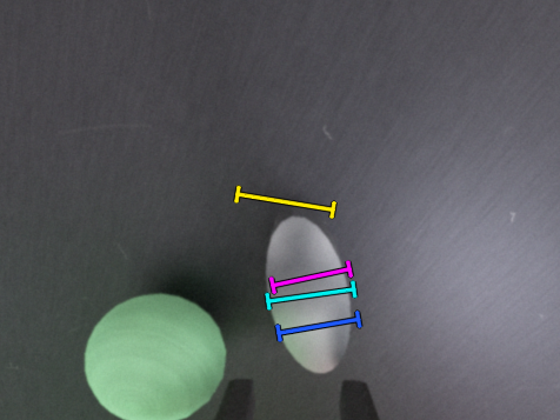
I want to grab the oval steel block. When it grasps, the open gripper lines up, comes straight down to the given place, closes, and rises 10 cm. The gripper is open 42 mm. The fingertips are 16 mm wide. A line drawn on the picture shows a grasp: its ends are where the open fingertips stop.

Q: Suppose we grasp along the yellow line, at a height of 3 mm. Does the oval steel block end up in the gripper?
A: No
